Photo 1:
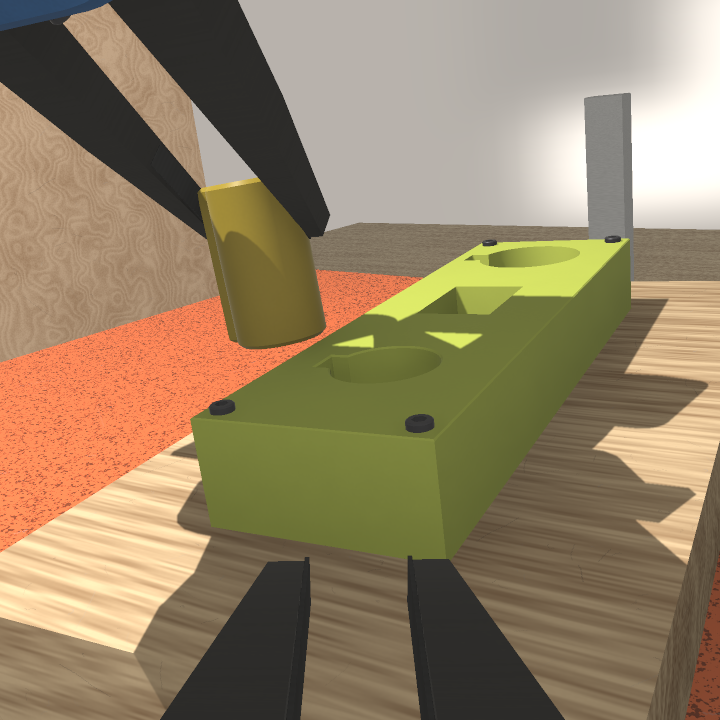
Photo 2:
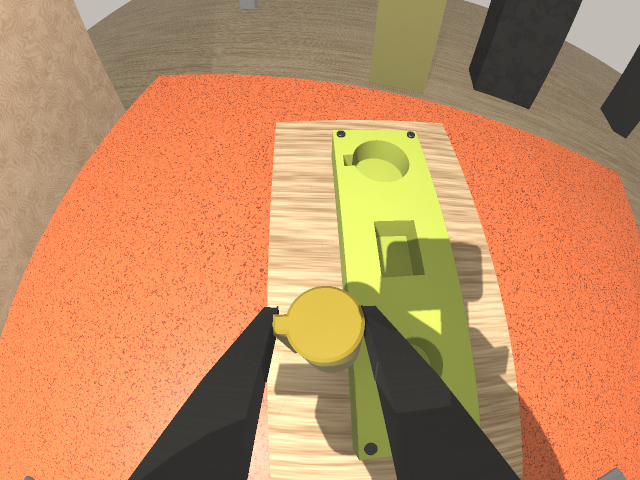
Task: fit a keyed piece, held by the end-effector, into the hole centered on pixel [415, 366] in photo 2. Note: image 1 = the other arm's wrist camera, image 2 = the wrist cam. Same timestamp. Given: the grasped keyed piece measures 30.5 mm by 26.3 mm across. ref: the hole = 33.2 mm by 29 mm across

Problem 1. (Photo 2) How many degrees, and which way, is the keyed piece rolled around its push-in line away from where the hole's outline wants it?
2° clockwise.
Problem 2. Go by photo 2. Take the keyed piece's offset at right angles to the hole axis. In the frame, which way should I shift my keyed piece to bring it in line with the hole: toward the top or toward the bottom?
bottom
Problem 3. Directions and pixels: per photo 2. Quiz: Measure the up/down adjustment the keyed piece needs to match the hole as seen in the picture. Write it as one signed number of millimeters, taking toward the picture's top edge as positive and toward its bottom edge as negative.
-11.6 mm
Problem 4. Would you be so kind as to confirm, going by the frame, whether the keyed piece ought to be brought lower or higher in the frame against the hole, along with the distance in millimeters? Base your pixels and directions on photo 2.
Lower, 11.6 mm
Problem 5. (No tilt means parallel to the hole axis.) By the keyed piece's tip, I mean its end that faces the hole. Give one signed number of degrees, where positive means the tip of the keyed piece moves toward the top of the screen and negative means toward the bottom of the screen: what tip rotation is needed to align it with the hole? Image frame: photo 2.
2
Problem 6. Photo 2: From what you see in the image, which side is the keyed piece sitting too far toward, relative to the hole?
The left
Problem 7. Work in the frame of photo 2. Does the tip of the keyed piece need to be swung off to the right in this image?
No.
